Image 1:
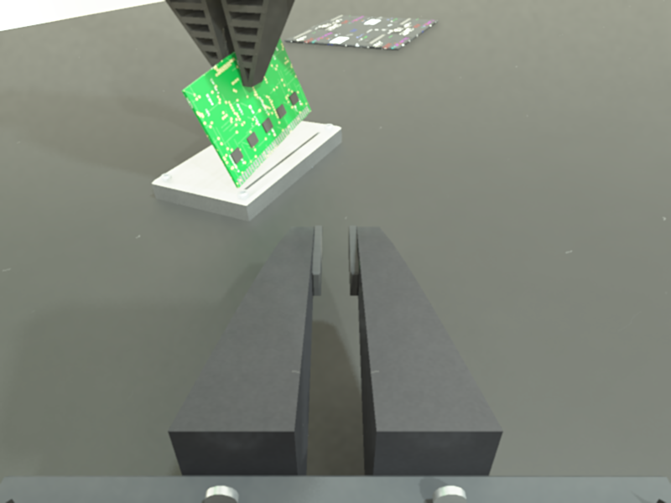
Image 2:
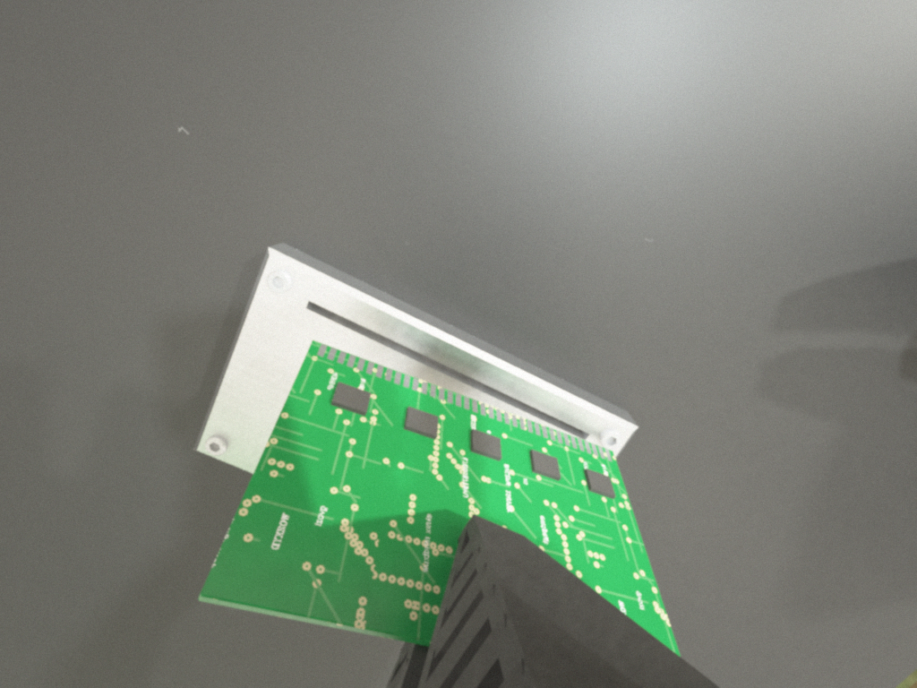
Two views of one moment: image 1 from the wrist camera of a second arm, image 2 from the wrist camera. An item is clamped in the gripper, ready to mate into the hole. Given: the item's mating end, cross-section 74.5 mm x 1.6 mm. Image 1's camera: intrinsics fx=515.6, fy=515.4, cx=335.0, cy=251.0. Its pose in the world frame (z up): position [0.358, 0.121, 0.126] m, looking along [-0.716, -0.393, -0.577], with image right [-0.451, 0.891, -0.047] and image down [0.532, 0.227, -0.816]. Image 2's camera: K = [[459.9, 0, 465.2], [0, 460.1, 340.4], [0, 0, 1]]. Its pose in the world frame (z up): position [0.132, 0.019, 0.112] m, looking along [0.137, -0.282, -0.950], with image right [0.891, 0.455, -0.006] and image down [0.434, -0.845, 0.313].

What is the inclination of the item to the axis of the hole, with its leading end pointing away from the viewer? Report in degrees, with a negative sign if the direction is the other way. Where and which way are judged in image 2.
-18
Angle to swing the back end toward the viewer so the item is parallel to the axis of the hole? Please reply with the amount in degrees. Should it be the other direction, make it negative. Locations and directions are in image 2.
18
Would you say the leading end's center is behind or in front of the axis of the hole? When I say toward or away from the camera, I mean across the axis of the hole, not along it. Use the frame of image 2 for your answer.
behind
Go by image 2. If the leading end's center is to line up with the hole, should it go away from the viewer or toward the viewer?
toward
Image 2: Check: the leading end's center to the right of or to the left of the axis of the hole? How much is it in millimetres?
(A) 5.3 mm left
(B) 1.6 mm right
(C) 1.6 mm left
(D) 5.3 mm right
D
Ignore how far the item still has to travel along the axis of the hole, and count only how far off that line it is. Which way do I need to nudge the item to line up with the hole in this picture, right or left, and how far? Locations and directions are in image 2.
Left, 5.3 mm
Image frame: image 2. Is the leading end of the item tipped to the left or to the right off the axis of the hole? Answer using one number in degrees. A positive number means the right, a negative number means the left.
-1
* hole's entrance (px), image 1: (285, 158)
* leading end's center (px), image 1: (277, 146)
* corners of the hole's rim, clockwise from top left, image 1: (244, 188), (317, 132), (320, 133), (248, 188)
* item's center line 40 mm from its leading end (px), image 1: (241, 72)
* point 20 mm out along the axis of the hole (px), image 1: (281, 121)
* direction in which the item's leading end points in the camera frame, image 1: [0.36, 0.76, 0.55]
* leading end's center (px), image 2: (476, 402)
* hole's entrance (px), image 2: (453, 374)
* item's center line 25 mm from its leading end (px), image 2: (479, 501)
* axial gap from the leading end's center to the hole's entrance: 9.1 mm
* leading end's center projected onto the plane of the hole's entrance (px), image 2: (475, 385)
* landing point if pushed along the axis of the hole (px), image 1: (279, 162)
